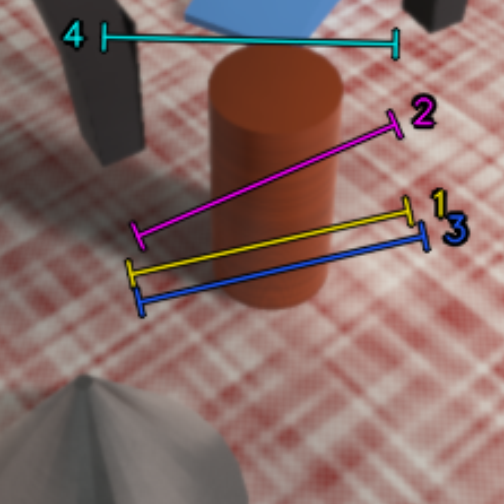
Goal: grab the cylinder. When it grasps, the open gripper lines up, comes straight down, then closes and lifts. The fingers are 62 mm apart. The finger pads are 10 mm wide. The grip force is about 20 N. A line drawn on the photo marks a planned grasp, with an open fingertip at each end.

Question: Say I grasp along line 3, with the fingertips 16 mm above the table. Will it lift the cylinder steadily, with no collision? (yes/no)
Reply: no
